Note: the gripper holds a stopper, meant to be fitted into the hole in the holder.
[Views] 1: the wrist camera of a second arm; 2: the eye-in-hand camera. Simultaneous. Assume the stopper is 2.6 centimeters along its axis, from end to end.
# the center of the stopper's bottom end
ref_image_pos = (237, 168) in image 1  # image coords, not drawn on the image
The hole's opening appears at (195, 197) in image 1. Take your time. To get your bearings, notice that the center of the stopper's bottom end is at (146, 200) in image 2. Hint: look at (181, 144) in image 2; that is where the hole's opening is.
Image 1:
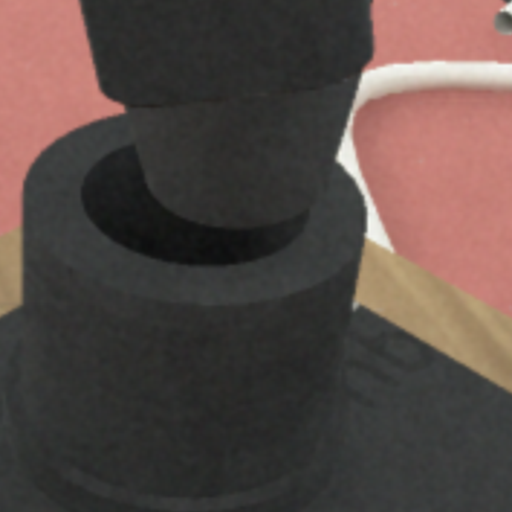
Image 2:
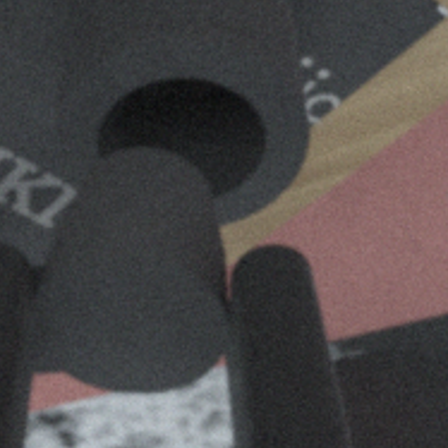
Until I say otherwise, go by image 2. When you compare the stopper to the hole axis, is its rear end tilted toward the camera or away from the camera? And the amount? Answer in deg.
Toward, 5 deg

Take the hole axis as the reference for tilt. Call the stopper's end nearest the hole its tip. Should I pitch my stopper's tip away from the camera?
No.

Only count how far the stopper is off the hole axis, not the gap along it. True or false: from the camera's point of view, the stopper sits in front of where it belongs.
False

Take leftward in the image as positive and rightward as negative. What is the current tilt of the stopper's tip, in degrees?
-5°

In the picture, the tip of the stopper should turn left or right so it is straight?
left

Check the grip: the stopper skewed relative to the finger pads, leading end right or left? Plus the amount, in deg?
Right, 5 deg

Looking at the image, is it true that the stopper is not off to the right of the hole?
Yes
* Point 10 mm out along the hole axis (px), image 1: (203, 116)
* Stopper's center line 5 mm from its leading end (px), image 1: (237, 128)
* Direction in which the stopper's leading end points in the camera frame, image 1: [0.03, 0.74, 0.67]
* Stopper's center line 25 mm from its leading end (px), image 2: (129, 325)
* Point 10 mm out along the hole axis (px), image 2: (183, 193)
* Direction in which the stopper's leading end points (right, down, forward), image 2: [0.08, -0.68, 0.73]
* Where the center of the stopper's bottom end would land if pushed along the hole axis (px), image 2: (146, 165)
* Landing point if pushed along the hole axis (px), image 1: (231, 228)
